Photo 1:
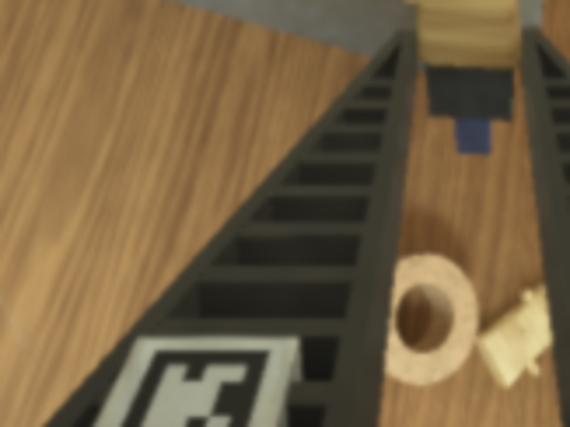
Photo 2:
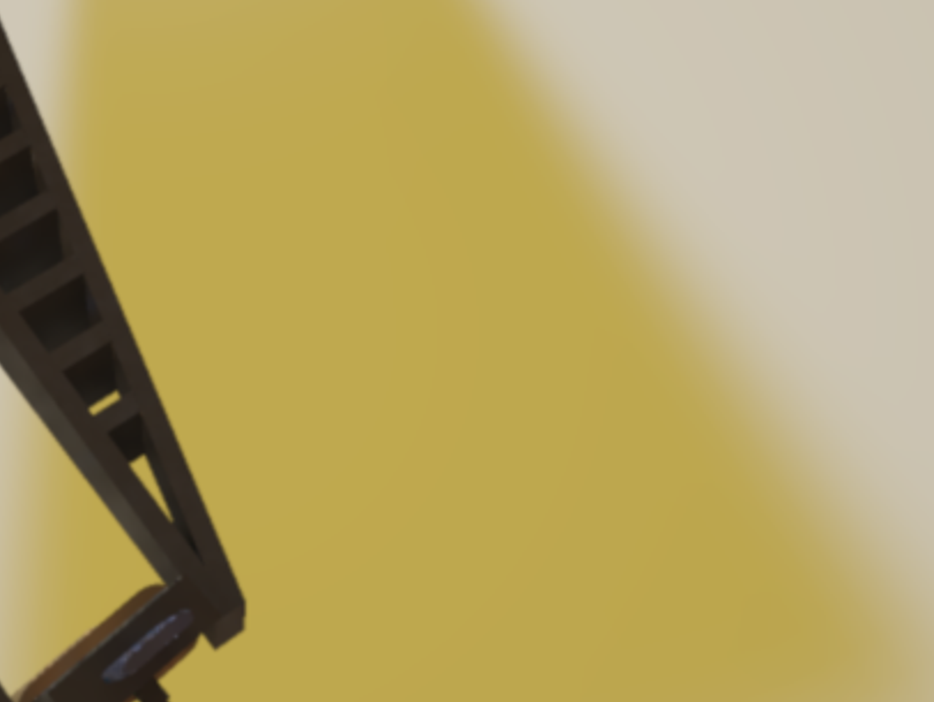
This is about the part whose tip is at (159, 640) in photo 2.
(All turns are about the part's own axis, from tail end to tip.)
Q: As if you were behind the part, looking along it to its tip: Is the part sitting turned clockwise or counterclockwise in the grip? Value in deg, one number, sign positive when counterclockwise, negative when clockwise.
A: -7
